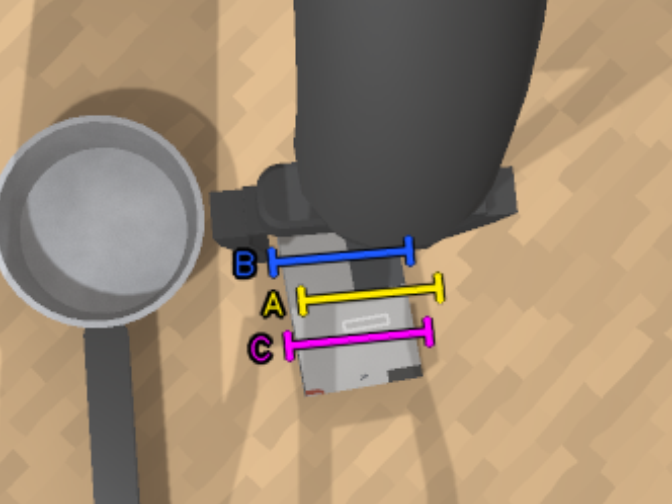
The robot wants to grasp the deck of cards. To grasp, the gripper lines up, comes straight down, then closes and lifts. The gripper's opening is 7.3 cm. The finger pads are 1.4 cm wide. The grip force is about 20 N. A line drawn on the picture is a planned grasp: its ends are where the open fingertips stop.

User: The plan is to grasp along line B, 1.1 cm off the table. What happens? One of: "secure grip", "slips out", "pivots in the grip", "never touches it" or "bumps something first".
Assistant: secure grip
